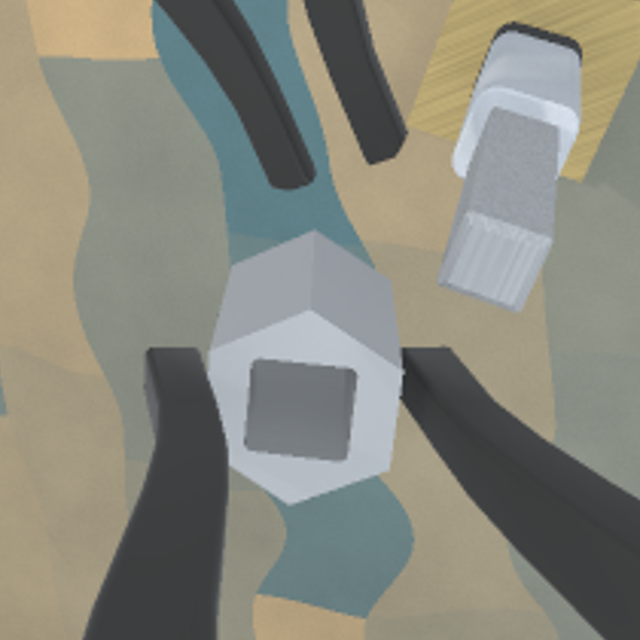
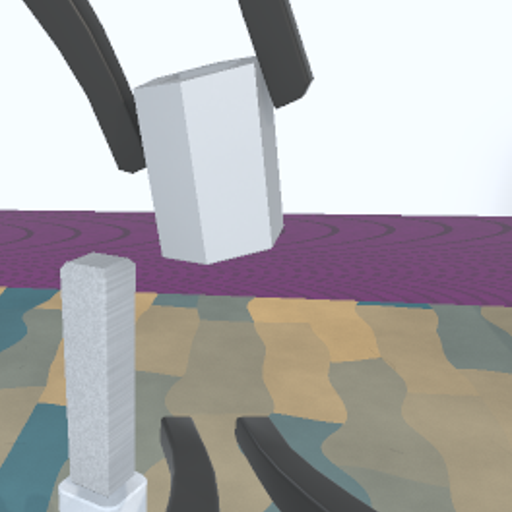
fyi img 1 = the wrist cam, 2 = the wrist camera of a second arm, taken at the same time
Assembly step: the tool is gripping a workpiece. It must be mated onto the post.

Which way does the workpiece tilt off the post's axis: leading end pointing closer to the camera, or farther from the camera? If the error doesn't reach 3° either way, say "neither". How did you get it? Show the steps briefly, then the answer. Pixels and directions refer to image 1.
If it were straight, the workpiece would be seen about 27° from end-on
It's seen about 20° from end-on
Its tail end leans 27 - 20 = 7° closer to the camera, so its leading end points farther from the camera
=> Farther
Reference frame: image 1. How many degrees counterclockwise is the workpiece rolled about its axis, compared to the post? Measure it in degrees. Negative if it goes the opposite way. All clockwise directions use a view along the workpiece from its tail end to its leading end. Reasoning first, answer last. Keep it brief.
Across its leading end, its midline runs from [228, 306] to [385, 321]
Matched to the post, that would run from [231, 291] to [381, 337]
So it's rolled about 13° counterclockwise
=> 13
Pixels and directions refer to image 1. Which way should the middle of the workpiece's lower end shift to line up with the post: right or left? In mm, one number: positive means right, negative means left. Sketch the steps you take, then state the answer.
Leading end at [305, 314], post at [492, 266]
Gap along the axis ≈ 3.2 mm
Pushed straight on, it lands at [309, 305]
Its miss has a component of 159.5 px left
Scale that way ≈ 6.87 px/mm
Offset = 159.5 / 6.87 = 23.2 mm
=> 23.2
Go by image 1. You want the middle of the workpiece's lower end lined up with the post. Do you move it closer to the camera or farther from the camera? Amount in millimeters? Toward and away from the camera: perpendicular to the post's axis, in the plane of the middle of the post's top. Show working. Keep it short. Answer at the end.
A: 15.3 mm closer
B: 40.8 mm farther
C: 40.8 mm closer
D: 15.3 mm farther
Image 1: leading end at [305, 314], post at [492, 266]
Image 2: leading end at [223, 242], post at [97, 260]
Let g be the gap along the axis, d the offset away from image 1's camera, and s the offset to the right in image 1
s ≈ -23.2 mm
In image 1 it looks 11.4 mm out along the axis: 0.38 g + 0.91 d + 0.16 s = 11.4
In image 2 it looks 3.0 mm out along the axis: 0.96 g + 0.23 d + 0.15 s = 3.0
Solving: g = 3.1 mm, d = 15.3 mm
=> A
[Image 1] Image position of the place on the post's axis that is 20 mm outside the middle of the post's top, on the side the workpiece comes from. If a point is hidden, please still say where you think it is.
[482, 324]
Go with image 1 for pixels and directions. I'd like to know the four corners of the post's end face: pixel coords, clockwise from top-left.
[470, 222], [543, 247], [514, 309], [443, 284]
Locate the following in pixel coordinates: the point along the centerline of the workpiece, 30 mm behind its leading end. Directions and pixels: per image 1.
[300, 393]
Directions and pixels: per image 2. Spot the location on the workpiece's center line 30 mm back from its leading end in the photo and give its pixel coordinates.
[204, 99]
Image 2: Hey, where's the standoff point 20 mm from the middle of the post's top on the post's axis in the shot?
[95, 167]
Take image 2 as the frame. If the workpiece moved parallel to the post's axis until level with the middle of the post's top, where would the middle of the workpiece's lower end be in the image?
[222, 256]
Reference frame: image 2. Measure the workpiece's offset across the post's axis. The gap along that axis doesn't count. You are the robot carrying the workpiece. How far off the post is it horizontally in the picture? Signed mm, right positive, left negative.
+27.7 mm
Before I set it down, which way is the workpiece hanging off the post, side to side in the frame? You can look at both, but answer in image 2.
Right
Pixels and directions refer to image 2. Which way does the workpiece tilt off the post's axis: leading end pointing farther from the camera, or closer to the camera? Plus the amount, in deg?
Farther, 2°
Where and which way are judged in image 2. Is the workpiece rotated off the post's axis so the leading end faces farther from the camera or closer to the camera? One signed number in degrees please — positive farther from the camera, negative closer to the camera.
2
